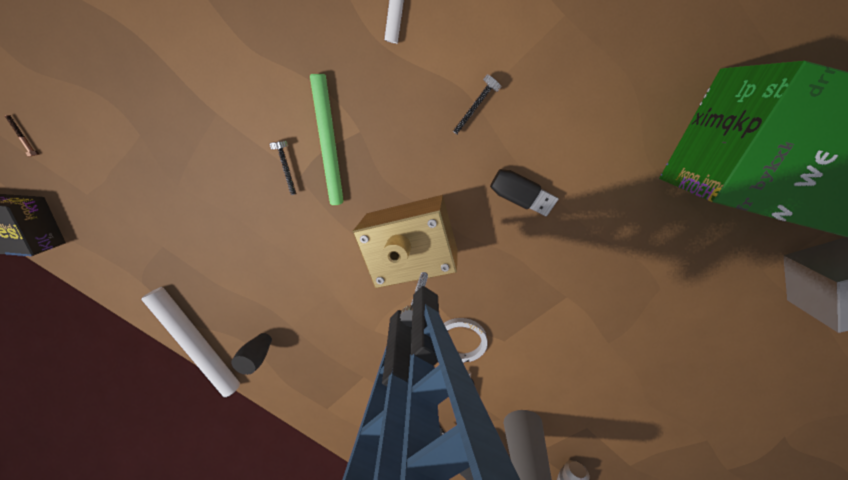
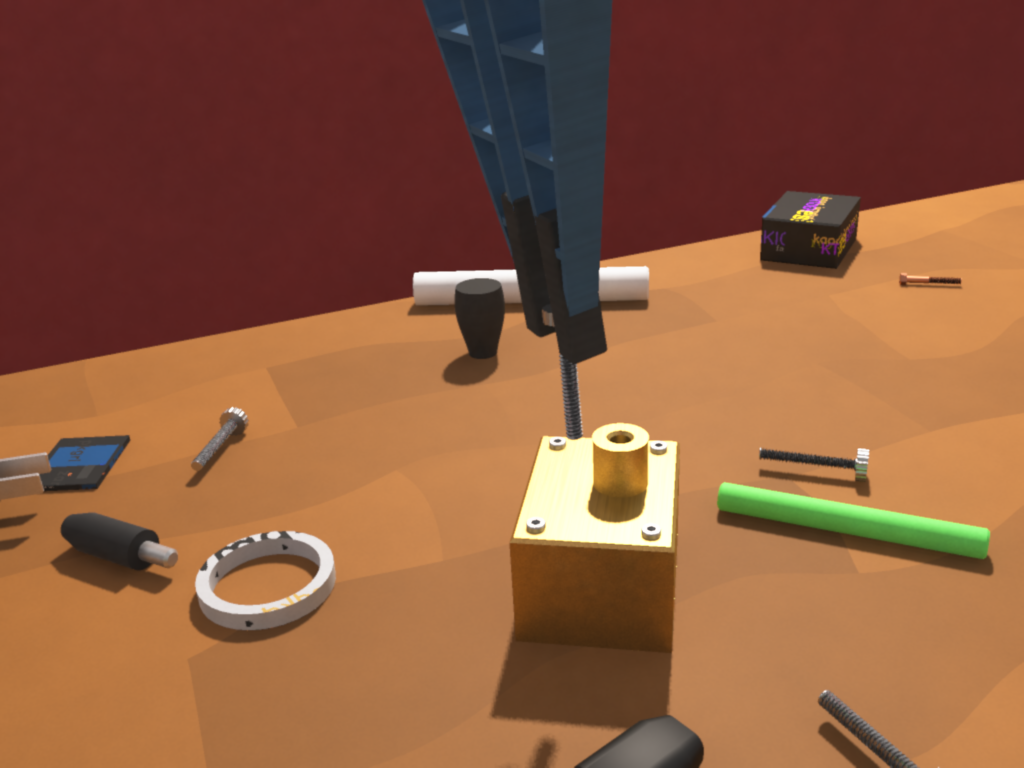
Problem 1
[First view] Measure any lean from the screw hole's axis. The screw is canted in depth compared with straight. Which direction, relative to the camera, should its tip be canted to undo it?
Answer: Away from the camera
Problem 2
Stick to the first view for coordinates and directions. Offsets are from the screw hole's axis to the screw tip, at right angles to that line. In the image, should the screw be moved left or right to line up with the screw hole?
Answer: Left
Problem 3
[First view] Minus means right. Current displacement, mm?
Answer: -17 mm
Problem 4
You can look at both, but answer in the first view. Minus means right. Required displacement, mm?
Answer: 17 mm
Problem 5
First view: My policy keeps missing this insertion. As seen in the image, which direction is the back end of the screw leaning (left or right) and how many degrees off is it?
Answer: Left, 2 degrees
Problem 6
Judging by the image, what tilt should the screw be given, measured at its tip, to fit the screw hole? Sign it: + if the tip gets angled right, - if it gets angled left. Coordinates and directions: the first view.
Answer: -2°
